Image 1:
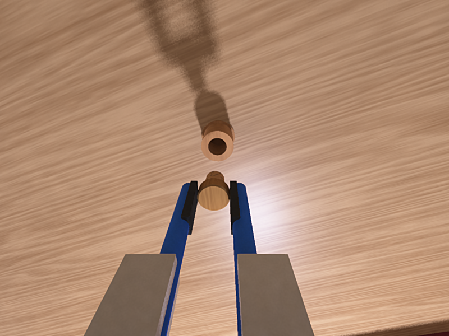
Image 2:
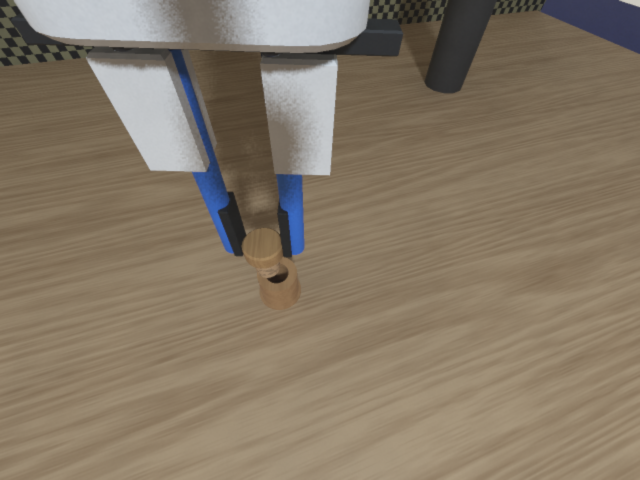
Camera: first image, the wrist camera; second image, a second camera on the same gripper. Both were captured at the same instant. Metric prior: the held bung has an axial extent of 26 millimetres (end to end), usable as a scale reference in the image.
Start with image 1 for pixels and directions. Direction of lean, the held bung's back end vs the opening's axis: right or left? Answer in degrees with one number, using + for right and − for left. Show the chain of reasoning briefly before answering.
Tip at (215, 178)
20 mm back along its center line: (213, 193)
If it were straight, that would be at (213, 193)
The difference has a component of 0.0 px left
At about 1.45 px/mm, that's 0.0 / 1.45 = 0.0 mm
Its back end leans asin(0.0 / 20) = 0° that way
=> 0
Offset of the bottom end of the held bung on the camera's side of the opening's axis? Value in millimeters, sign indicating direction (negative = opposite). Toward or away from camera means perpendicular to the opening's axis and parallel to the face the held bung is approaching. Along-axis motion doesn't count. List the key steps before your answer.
Image 1: tip at (215, 178), opening at (217, 146)
Image 2: tip at (268, 267), opening at (277, 273)
Let g be the gap along the axis, d the offset away from image 1's camera, and s the offset to the right in image 1
s ≈ 0.6 mm
In image 1 it looks 25.0 mm out along the axis: 0.38 g + 0.93 d = 25.0
In image 2 it looks 4.5 mm out along the axis: 0.51 g - 0.8 d - 0.31 s = 4.5
Solving: g = 31.3 mm, d = 14.1 mm
=> -14.1
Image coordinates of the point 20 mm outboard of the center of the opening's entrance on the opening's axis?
(216, 156)
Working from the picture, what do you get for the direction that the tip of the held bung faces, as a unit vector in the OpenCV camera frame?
[0.00, -0.47, 0.88]
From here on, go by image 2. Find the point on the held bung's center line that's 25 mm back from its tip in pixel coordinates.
(262, 243)
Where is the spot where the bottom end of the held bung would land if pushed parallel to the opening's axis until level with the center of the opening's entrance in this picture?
(273, 290)
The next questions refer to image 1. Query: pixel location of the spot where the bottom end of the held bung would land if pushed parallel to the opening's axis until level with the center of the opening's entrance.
(216, 161)
